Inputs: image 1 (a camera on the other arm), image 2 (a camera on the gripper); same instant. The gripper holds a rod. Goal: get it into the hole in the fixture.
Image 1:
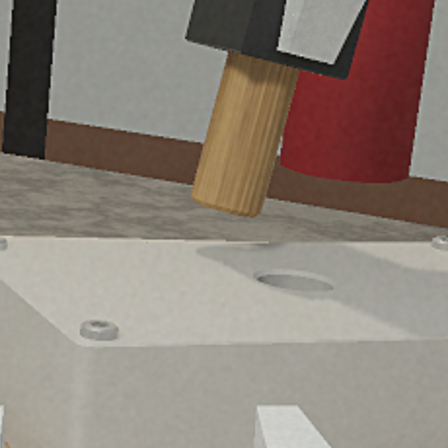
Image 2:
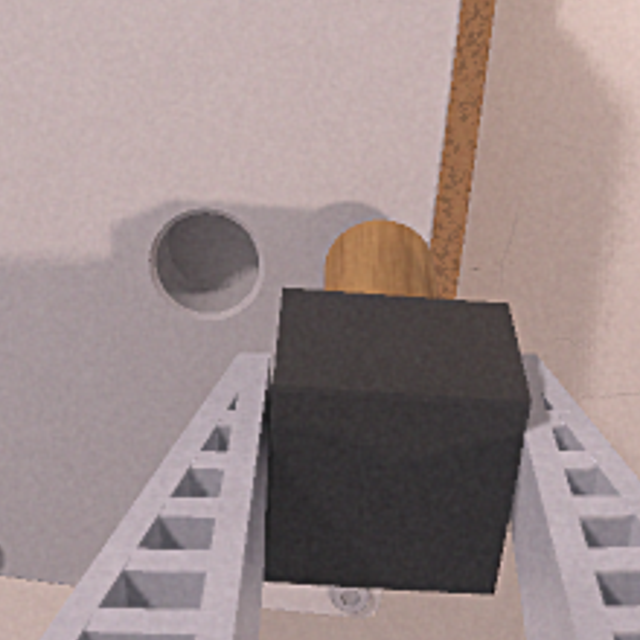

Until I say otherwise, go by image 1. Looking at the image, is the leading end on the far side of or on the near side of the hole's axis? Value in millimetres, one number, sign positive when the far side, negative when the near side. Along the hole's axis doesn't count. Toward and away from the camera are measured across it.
20.5

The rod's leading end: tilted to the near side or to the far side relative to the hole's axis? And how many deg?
Near side, 6°

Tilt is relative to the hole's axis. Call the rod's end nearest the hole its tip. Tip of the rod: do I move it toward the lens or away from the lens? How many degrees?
Away from the lens, 6°

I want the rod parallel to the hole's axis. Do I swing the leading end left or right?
Right

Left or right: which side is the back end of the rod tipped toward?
Right
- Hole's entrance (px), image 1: (295, 280)
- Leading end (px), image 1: (224, 209)
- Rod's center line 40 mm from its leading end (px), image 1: (271, 31)
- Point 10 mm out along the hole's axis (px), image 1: (301, 233)
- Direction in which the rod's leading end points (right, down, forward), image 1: [-0.24, 0.95, 0.18]
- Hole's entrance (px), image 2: (206, 265)
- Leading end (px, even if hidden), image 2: (379, 266)
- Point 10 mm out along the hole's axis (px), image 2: (198, 284)
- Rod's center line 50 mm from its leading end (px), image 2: (389, 468)
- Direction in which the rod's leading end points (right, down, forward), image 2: [0.00, -0.47, 0.89]
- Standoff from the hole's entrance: 9.2 mm
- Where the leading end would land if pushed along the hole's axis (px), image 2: (378, 249)
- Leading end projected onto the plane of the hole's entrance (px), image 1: (219, 250)

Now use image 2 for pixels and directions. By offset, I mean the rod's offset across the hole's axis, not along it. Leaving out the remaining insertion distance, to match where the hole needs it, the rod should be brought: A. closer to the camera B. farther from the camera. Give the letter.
B
